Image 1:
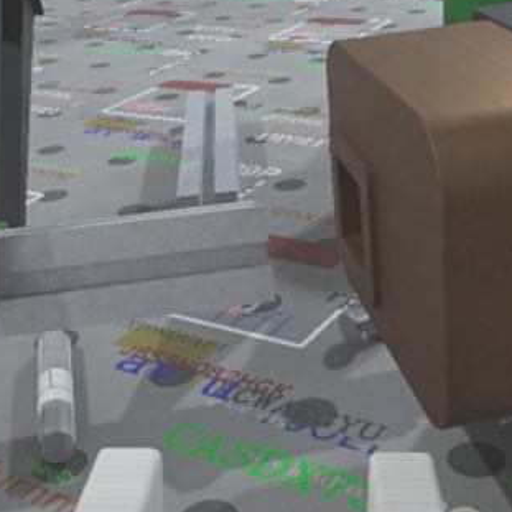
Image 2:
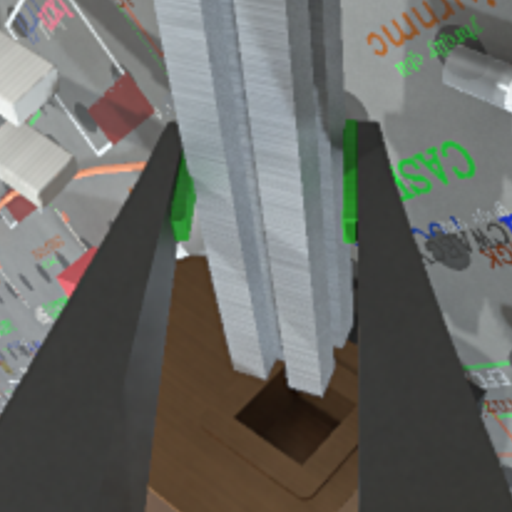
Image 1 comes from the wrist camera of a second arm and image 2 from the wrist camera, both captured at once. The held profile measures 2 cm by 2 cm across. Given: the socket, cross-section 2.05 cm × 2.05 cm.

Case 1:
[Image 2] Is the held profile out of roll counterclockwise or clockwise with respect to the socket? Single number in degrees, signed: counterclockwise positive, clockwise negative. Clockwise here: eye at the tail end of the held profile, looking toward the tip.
+18

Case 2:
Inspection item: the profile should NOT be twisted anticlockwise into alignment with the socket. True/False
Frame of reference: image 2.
True

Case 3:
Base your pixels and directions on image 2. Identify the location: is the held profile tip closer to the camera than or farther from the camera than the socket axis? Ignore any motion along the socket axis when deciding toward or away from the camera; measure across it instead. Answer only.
farther

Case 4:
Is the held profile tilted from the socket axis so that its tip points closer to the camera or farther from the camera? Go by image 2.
farther

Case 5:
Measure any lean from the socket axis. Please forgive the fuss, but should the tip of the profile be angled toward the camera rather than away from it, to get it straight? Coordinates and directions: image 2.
Yes

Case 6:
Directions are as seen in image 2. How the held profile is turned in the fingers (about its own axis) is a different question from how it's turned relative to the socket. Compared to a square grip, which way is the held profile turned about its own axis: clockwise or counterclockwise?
clockwise

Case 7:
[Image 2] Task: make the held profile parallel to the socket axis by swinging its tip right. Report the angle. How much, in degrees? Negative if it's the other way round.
-1

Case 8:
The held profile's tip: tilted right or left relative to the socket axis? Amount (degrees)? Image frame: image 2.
1 degree right
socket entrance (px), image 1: [349, 212]
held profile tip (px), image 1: [263, 248]
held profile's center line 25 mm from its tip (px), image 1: [147, 263]
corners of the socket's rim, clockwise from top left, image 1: [335, 154], [359, 185], [364, 273], [341, 236]
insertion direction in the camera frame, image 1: [0.98, -0.15, 0.15]
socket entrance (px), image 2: [295, 411]
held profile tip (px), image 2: [294, 345]
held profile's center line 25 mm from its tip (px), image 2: [285, 276]
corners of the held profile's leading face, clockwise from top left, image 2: [269, 298], [353, 321], [322, 396], [234, 369]
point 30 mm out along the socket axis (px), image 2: [287, 338]
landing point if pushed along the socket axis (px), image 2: [299, 394]
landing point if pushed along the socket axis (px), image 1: [353, 234]

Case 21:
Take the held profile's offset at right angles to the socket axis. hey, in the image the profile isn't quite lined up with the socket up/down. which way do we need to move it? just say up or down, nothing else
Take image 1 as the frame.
up

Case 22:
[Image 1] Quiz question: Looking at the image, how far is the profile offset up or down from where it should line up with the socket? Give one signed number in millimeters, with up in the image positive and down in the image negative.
-4.8 mm

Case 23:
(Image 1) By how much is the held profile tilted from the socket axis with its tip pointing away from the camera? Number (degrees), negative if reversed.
+1
